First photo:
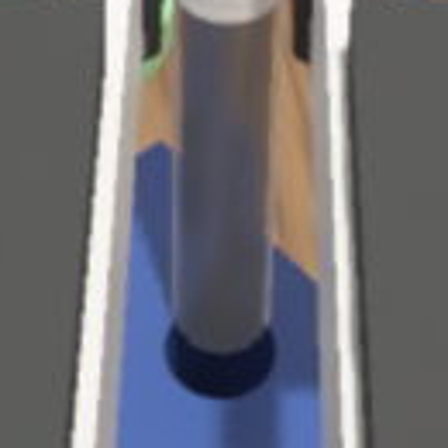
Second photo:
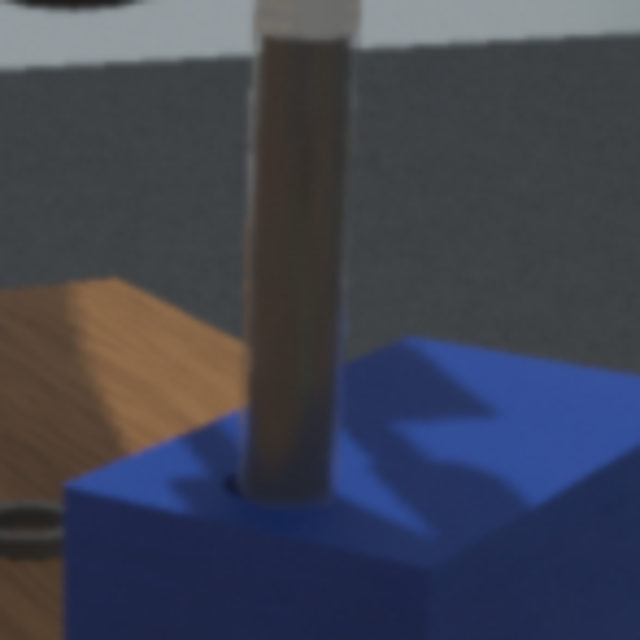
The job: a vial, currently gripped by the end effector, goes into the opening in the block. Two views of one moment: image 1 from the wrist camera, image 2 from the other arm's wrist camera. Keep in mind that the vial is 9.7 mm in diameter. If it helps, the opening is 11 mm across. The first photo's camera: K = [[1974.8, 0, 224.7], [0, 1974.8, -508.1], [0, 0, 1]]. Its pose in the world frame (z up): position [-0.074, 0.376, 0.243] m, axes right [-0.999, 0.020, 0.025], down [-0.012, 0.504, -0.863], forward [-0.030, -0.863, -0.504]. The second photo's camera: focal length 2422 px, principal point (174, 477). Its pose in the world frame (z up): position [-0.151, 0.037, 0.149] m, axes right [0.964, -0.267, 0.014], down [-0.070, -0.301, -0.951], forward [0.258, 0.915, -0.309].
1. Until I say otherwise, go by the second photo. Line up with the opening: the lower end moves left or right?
Left
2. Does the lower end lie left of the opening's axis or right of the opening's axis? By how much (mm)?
Right, 1.0 mm
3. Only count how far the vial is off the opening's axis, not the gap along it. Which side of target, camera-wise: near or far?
Near.
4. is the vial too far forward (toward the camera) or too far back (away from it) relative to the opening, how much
too far forward, 3.7 mm
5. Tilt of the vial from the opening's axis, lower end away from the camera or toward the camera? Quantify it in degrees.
0°
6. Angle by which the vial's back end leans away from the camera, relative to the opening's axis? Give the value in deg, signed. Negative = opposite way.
0
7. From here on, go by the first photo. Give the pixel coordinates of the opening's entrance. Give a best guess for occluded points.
(220, 349)
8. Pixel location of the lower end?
(221, 313)
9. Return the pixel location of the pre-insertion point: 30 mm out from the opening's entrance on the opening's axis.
(228, 132)
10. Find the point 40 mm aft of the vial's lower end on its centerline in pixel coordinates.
(227, 17)
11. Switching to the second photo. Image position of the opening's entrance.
(277, 485)
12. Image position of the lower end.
(287, 495)
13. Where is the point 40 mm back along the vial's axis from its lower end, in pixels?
(304, 78)
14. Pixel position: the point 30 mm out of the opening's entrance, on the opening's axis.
(285, 181)
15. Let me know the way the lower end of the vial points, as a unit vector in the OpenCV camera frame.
[-0.02, 0.95, 0.31]
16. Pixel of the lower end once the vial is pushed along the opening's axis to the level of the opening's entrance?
(287, 497)
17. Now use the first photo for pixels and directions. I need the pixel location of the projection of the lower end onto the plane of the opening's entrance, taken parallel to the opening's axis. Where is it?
(221, 315)
